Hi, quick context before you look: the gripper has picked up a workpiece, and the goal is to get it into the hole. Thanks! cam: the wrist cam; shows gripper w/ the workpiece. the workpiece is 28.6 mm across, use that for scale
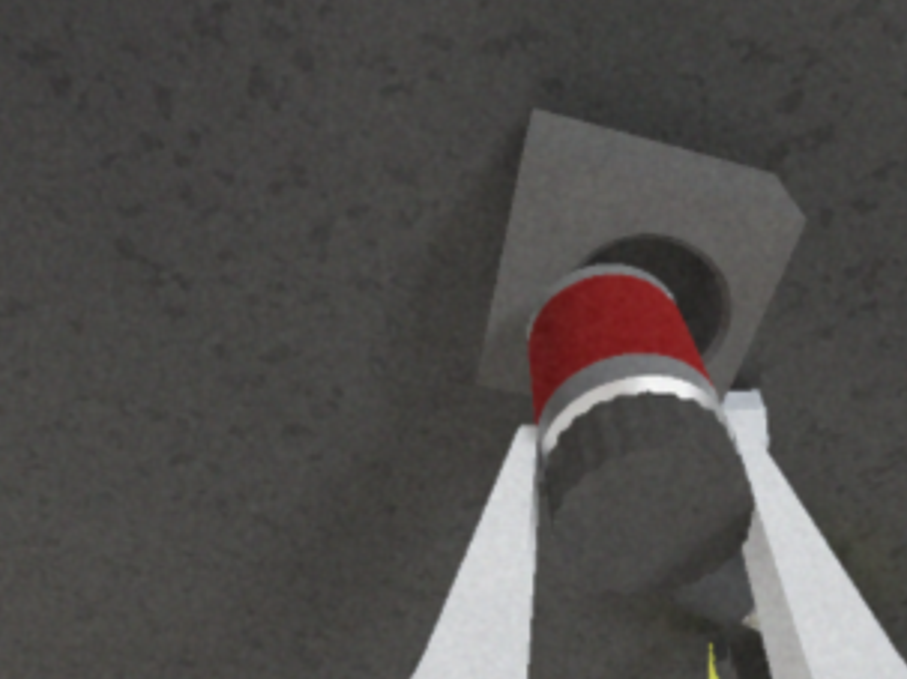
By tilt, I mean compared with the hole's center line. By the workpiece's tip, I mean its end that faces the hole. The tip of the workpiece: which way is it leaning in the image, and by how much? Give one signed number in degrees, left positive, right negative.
6°
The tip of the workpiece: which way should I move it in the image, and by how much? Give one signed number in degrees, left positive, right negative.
-6°
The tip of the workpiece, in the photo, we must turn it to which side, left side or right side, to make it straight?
right
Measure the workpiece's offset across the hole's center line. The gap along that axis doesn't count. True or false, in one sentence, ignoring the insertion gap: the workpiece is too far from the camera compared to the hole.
False, it is not too far from the camera.
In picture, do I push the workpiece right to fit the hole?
Yes
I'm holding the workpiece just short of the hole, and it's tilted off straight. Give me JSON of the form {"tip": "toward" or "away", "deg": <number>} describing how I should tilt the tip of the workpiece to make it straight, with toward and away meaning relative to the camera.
{"tip": "away", "deg": 2}
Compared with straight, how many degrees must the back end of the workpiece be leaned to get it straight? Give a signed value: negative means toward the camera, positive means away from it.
-2°
